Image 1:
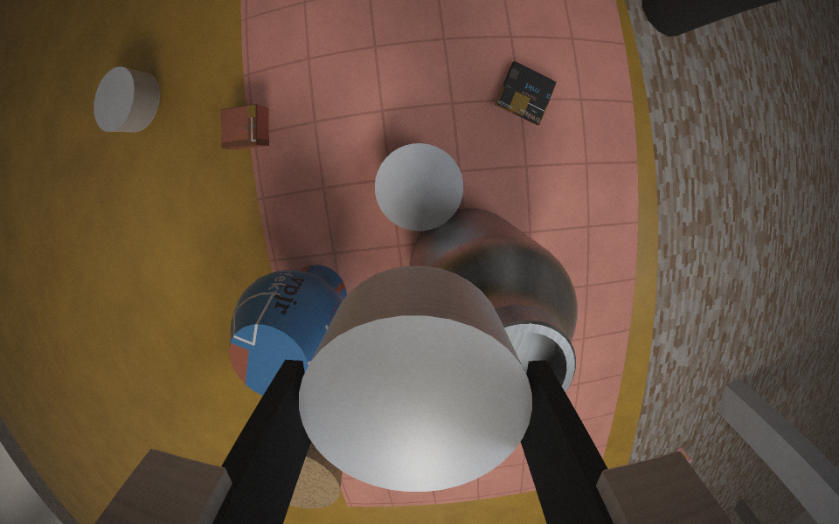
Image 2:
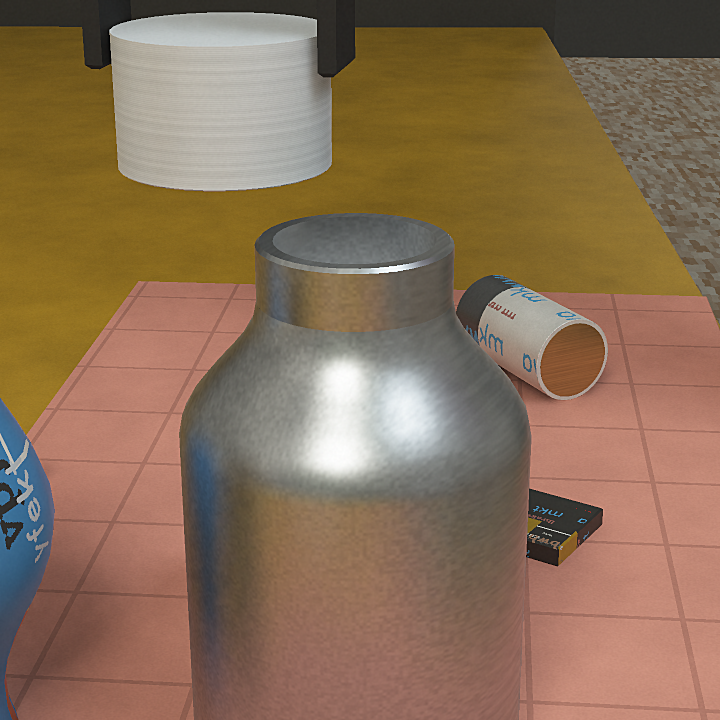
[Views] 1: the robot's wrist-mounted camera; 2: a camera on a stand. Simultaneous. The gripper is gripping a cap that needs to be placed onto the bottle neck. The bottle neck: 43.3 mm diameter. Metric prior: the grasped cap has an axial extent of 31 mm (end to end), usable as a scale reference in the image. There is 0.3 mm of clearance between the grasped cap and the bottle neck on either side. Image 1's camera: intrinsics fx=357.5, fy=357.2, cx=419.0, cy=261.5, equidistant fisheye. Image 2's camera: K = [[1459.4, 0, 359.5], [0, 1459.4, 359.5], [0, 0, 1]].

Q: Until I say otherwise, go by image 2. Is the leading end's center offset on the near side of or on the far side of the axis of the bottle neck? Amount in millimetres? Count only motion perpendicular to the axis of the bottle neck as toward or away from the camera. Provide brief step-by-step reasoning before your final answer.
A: Image 2: leading end at (225, 164), bottle neck at (354, 239)
Image 1: leading end at (416, 348), bottle neck at (518, 378)
Let g be the gap along the axis, d the offset away from image 2's camera, and s the offset to the right in image 2
s ≈ -28.4 mm
In image 2 it looks 17.3 mm out along the axis: 0.96 g + 0.29 d + 0.01 s = 17.3
In image 1 it looks -18.4 mm out along the axis: 0.62 g - 0.77 d + 0.15 s = -18.4
Solving: g = 10.3 mm, d = 26.6 mm
=> 26.6 mm to the far side
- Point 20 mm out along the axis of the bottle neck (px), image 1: (533, 415)
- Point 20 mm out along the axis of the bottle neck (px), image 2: (354, 148)
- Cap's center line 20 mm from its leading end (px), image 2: (222, 77)
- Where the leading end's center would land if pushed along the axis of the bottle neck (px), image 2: (227, 208)
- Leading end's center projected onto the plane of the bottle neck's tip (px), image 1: (416, 331)

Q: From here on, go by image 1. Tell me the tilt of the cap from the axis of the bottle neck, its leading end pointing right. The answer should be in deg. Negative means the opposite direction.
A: 0

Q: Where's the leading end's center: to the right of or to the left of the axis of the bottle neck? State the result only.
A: Left

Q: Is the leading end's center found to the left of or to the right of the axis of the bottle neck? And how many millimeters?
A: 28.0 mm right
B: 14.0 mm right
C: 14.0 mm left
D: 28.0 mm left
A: D
